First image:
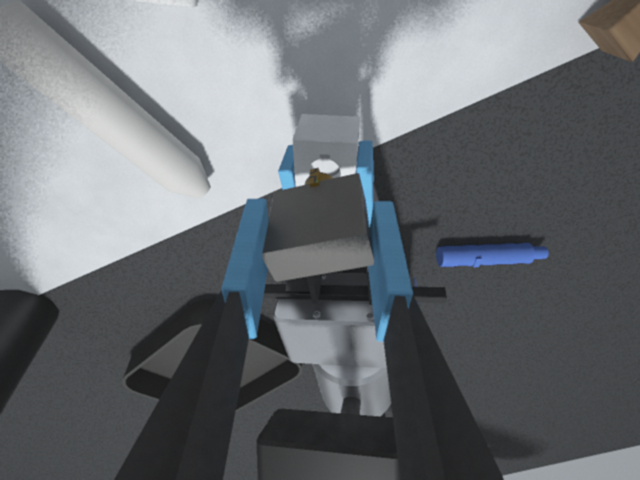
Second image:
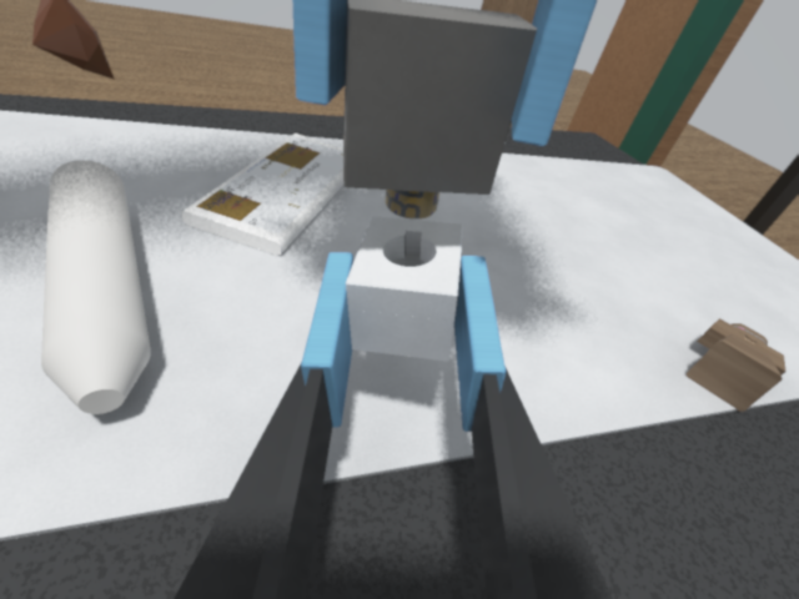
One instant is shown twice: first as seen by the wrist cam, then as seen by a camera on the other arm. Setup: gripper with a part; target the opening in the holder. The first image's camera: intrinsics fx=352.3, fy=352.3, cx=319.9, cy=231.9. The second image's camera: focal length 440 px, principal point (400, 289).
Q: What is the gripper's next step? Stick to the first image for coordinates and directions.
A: Tilt the part's tail end 6° left, pivoting on its tip. Turn it 15° clockwise, as seen from its tail end. Move the part 1 mm right and 2 mm farther from the camera. Then slide it straight in.
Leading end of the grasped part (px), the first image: (320, 185)
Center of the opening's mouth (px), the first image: (324, 173)
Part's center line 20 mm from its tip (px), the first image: (319, 216)
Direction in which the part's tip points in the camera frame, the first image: [0.02, -0.67, 0.74]
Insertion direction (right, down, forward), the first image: [0.13, -0.67, 0.73]
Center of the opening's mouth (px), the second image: (409, 250)
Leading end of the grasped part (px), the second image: (410, 205)
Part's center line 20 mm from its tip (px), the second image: (423, 125)
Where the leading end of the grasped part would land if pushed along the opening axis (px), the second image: (409, 245)
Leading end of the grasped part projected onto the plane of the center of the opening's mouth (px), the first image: (324, 168)
